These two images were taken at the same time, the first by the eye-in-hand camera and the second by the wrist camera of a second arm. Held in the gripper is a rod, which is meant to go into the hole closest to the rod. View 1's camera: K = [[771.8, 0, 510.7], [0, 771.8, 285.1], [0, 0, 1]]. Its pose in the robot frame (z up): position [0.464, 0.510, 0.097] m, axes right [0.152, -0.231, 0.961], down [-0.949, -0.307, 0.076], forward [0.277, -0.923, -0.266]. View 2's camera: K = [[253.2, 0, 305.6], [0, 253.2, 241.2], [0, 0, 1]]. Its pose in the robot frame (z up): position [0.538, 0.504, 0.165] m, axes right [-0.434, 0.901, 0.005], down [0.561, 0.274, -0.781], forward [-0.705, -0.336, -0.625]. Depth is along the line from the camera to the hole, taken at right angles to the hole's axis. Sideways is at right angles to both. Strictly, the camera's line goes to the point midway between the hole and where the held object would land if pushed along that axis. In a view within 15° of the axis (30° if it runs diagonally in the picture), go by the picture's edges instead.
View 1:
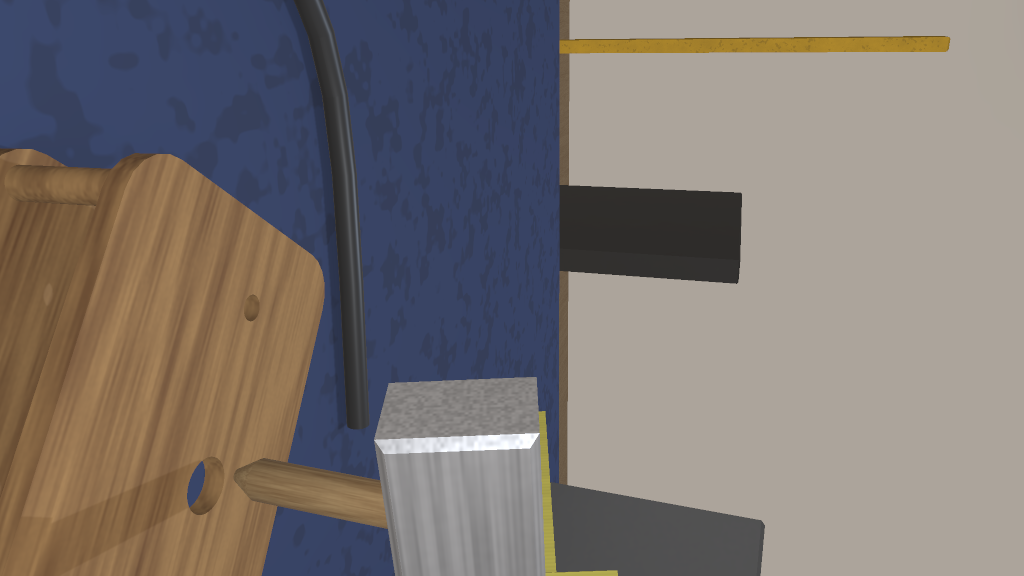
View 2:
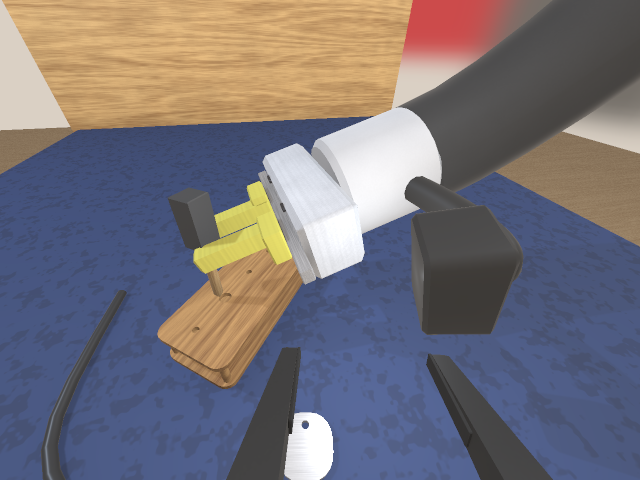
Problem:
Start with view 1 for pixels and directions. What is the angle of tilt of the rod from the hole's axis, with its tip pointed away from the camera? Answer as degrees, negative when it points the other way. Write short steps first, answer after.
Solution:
If it were straight, the rod would be seen about 57° from end-on
It's seen about 59° from end-on
Its tail end leans 59 - 57 = 2° away from the camera, so its tip points toward the camera
Answer: -2
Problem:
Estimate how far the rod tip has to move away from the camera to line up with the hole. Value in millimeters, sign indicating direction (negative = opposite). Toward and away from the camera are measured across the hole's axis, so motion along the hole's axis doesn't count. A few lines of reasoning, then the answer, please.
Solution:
View 1: tip at (237, 475), hole at (206, 485)
View 2: tip at (219, 295), hole at (225, 297)
Let g be the gap along the axis, d the offset away from view 1's camera, and s the offset downward in view 1
s ≈ -2.2 mm
In view 1 it looks 3.9 mm out along the axis: 0.82 g + 0.57 d + 0.01 s = 3.9
In view 2 it looks -3.2 mm across the axis (right is positive): -0.6 d + 0.8 s = -3.2
Solving: g = 3.1 mm, d = 2.4 mm
Answer: -2.4
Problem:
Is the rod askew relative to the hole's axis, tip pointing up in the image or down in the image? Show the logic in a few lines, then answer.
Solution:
Tip at (237, 475)
50 mm back along its center line: (564, 540)
If it were straight, that would be at (564, 528)
The difference has a component of 12.0 px down in the image
At about 7.85 px/mm, that's 12.0 / 7.85 = 1.5 mm
Its tail end leans asin(1.5 / 50) = 2° that way, so its tip points up in the image
Answer: Up
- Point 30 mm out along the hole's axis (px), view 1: (393, 517)
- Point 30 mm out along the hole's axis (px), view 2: (215, 266)
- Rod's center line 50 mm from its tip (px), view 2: (200, 234)
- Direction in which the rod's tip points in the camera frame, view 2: [0.01, 0.81, 0.59]
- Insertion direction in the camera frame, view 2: [0.00, 0.78, 0.62]
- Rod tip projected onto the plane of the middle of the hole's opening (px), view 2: (220, 298)
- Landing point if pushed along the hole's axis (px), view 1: (219, 472)
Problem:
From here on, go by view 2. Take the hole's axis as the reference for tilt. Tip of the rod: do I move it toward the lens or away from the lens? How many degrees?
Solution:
Away from the lens, 2°
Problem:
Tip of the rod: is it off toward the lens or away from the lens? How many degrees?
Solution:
Toward the lens, 2°
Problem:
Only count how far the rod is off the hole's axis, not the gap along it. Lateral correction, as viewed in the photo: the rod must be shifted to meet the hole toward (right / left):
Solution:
Right
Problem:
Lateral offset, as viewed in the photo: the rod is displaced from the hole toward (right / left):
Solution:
Left
